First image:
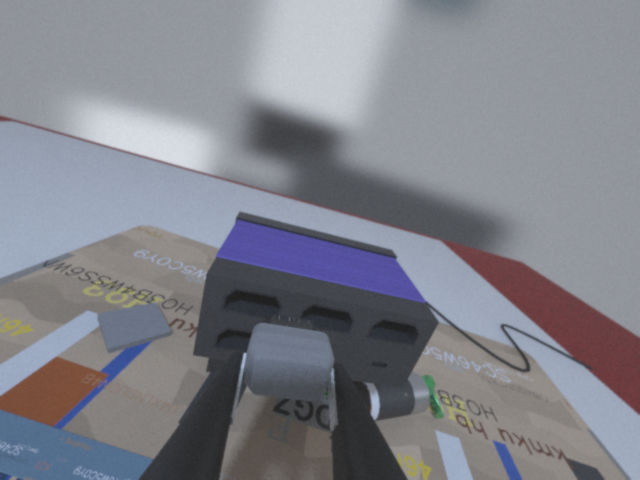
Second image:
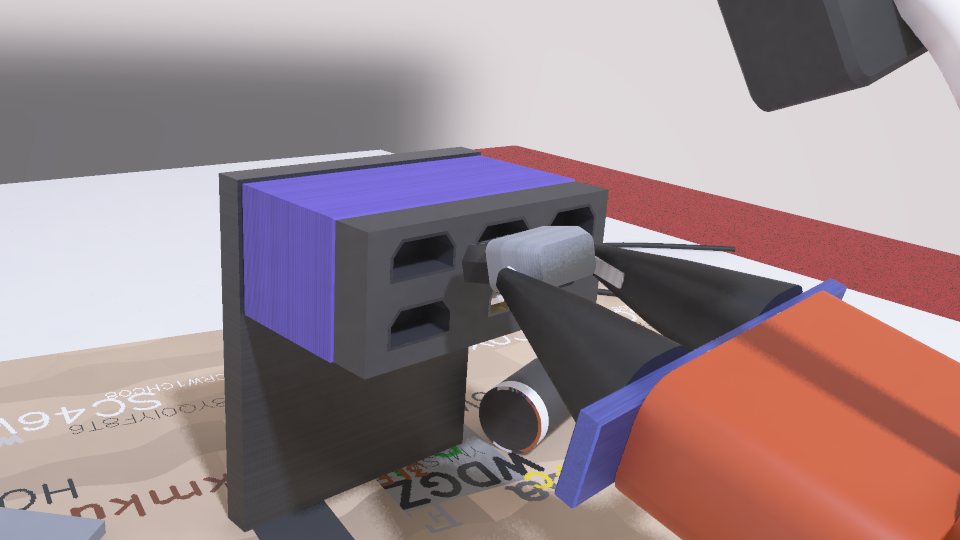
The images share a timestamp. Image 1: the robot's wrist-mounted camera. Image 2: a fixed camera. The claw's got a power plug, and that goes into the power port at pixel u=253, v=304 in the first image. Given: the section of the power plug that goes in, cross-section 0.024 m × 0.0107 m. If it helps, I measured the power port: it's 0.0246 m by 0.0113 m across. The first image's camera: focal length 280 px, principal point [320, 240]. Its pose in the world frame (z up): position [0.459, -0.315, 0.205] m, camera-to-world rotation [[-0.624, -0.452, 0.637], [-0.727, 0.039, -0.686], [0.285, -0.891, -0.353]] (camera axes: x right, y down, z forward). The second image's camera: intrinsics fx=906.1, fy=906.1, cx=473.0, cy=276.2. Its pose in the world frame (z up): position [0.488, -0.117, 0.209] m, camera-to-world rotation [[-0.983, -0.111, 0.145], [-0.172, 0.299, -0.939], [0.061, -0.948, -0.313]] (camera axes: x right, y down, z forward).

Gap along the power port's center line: 12 mm

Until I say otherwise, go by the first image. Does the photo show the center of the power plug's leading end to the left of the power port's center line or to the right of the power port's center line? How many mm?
17 mm right
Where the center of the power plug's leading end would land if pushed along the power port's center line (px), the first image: [289, 311]

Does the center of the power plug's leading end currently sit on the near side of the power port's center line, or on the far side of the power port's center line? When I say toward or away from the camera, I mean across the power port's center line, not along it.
Far side

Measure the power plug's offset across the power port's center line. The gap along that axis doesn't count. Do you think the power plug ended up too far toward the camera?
No
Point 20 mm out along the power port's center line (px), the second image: [468, 273]
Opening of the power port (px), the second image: [424, 256]
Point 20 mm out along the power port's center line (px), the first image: [245, 335]

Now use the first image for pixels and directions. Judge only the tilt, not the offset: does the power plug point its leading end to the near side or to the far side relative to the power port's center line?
Far side
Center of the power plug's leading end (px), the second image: [490, 256]
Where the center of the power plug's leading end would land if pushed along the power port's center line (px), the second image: [464, 247]
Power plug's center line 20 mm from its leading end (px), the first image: [289, 355]
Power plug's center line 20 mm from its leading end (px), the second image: [535, 258]
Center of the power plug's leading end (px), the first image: [289, 328]
